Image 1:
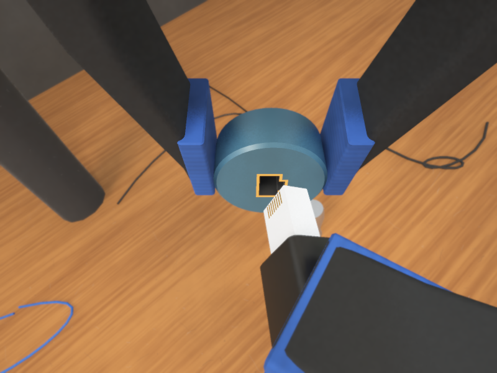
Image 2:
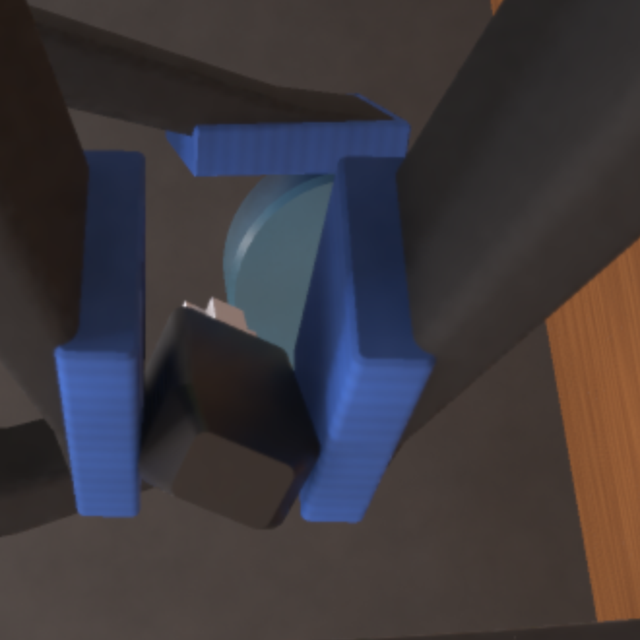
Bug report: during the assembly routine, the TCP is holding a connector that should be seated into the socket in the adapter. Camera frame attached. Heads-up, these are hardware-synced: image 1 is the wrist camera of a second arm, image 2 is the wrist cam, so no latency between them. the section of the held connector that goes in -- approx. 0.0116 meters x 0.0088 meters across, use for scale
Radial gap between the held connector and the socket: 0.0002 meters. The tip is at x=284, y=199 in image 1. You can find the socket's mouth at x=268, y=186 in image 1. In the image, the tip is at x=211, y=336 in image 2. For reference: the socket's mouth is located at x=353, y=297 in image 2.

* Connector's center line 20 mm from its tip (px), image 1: x=300, y=273
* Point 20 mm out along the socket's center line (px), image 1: x=271, y=235
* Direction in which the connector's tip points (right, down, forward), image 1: [-0.12, -0.80, 0.59]
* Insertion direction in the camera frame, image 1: [0.00, -0.81, 0.59]
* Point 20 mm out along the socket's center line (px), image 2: x=373, y=343
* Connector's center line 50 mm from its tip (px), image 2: x=230, y=468
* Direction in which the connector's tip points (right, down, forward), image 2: [0.01, -0.43, 0.90]
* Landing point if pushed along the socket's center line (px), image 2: x=206, y=283
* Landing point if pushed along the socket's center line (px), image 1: x=279, y=136

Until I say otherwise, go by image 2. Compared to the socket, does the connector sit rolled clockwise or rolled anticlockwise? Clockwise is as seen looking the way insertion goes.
Clockwise

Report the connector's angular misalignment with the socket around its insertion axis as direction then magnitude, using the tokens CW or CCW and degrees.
CW 23

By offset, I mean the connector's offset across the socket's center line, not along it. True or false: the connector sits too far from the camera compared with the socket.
False

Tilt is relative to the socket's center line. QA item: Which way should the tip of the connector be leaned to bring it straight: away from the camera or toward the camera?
The tip should be leaned 7° toward the camera.

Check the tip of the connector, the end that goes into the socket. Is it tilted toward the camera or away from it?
Away from it

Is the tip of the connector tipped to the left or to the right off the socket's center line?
Left

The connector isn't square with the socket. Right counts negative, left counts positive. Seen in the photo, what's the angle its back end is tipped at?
-2°
